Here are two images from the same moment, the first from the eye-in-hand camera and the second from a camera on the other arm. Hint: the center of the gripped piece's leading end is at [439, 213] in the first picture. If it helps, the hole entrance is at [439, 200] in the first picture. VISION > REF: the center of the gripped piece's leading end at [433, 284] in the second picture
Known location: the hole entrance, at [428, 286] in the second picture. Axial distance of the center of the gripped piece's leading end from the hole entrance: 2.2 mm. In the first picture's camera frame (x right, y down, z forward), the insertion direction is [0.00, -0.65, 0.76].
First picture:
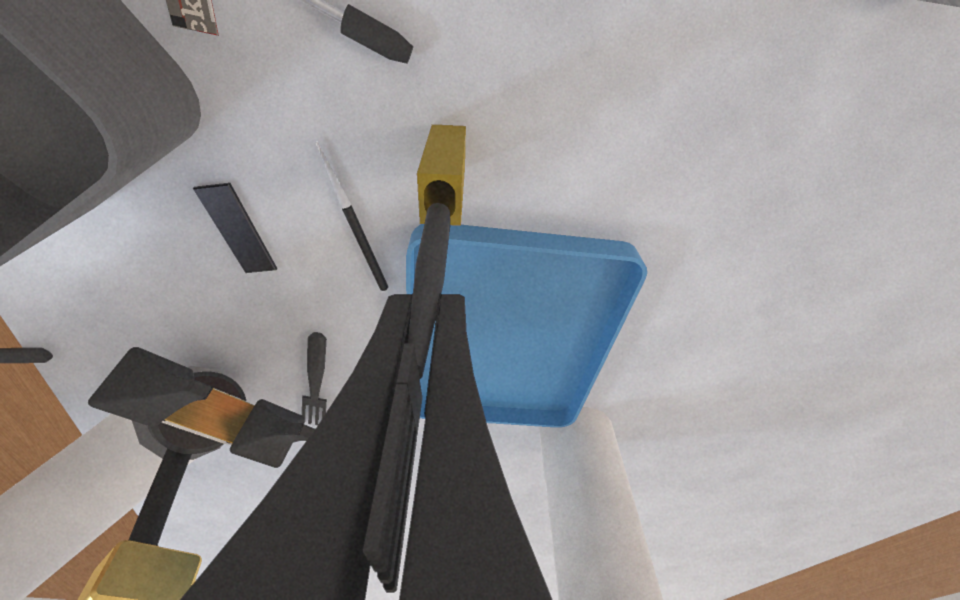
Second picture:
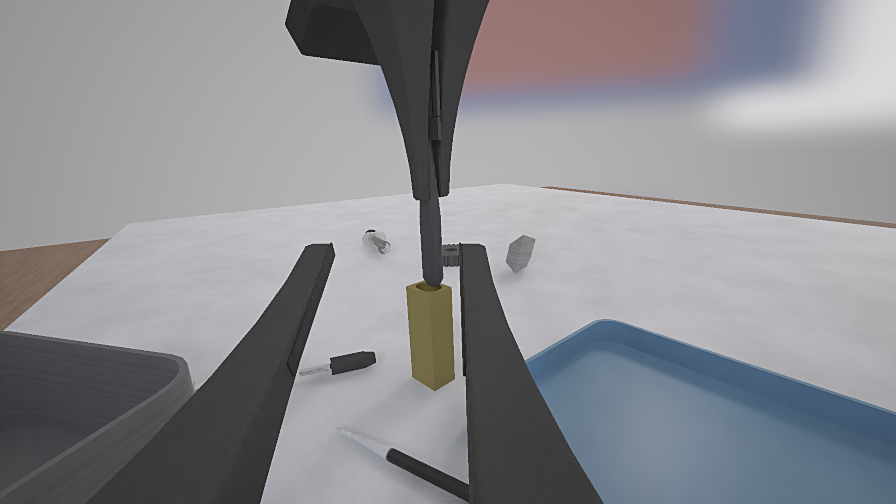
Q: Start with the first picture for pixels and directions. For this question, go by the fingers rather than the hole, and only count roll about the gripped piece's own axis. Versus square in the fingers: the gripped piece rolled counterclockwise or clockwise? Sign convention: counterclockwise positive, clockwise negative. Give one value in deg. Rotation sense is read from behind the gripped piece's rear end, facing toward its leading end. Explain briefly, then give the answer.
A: Across its leading end, its midline runs from [433, 213] to [446, 213]
Square in the fingers, that would run from [433, 213] to [446, 213]
So it's rolled about 0°
Answer: 0
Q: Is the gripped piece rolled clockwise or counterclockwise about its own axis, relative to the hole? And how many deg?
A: Counterclockwise, 3°
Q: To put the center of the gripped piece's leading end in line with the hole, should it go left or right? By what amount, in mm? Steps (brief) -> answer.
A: Leading end at [439, 213], hole at [439, 200]
Gap along the axis ≈ 2.2 mm
Pushed straight in, it lands at [440, 210]
Its miss has a component of 2.0 px right
Scale that way ≈ 2.75 px/mm
Offset = 2.0 / 2.75 = 0.7 mm
Answer: Left, 0.7 mm
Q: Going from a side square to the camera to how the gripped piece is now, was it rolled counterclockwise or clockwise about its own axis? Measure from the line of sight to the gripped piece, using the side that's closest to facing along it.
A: Counterclockwise
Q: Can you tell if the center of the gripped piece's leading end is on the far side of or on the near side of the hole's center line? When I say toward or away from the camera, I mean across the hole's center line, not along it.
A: Far side
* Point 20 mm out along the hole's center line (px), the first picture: [435, 228]
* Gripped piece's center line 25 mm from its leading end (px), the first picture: [433, 250]
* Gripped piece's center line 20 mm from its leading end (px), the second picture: [431, 248]
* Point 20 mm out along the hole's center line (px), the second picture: [426, 251]
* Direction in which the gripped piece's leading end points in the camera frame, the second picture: [0.04, 0.96, 0.27]
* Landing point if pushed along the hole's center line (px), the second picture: [433, 288]
